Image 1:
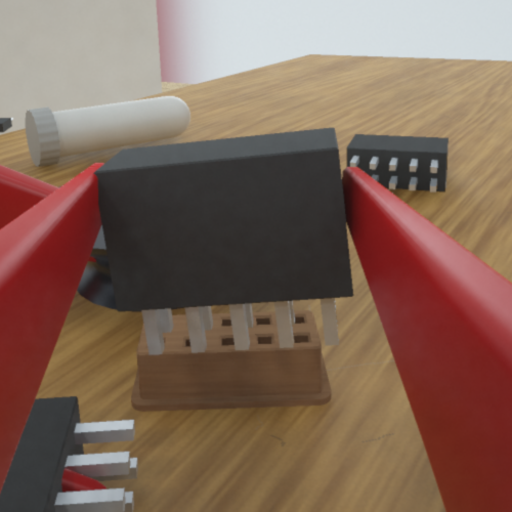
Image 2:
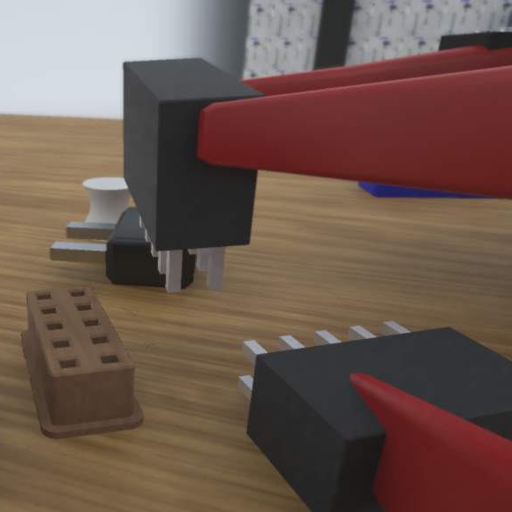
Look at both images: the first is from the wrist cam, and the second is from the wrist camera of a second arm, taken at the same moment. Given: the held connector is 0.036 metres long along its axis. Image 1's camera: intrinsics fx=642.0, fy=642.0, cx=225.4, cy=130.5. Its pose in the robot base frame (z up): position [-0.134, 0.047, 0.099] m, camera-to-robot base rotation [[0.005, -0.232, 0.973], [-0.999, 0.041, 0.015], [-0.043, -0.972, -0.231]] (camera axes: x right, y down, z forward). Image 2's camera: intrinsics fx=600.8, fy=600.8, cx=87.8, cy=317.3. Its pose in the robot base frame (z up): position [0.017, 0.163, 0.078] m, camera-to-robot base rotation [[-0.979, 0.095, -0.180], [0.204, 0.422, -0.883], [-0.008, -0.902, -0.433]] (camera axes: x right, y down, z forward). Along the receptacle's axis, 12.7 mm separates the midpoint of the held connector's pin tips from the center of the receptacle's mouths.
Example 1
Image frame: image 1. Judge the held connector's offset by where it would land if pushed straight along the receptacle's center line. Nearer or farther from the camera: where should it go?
farther
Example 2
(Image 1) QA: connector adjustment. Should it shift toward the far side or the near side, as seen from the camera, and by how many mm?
Far side, 23.4 mm
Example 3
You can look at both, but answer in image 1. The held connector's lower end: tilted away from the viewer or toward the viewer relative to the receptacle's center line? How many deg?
3 degrees toward
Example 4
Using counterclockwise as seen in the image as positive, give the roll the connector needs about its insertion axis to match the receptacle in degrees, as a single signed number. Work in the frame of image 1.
7
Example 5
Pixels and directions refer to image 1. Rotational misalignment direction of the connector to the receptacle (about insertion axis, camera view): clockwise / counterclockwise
clockwise
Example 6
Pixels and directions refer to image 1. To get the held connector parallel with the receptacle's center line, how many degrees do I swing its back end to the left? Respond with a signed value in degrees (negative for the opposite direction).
-5
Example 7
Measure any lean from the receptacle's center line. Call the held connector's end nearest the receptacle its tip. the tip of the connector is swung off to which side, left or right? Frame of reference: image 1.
right
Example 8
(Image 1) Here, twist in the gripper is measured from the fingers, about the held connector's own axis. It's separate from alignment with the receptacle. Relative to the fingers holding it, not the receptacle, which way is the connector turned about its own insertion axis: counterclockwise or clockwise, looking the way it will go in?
Clockwise
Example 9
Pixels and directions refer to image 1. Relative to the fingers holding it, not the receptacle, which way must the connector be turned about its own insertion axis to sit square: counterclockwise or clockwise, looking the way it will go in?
Counterclockwise
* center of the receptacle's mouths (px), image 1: (228, 330)
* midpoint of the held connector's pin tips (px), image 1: (244, 335)
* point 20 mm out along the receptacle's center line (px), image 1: (224, 248)
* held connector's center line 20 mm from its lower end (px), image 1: (230, 234)
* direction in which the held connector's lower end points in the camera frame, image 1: [0.13, 0.97, 0.18]
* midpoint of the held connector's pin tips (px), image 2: (175, 253)
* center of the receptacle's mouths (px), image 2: (73, 323)
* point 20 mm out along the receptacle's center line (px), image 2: (71, 232)
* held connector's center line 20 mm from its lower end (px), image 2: (179, 161)
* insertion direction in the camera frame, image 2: [0.01, 0.90, 0.43]
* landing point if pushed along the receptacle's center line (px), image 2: (172, 306)
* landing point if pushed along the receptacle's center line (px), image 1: (247, 394)
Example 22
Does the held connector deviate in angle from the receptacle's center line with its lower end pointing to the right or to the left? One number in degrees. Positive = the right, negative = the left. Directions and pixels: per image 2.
1
